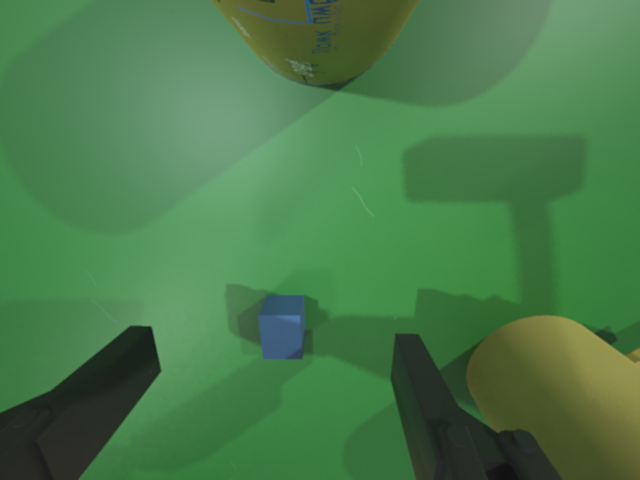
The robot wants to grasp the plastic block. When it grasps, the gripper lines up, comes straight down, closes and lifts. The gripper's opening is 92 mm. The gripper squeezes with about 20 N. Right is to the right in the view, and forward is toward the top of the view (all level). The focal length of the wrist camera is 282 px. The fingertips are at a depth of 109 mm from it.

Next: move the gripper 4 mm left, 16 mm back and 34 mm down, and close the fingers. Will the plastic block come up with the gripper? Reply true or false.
true

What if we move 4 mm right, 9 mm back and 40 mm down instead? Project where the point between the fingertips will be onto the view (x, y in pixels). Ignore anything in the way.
(295, 315)
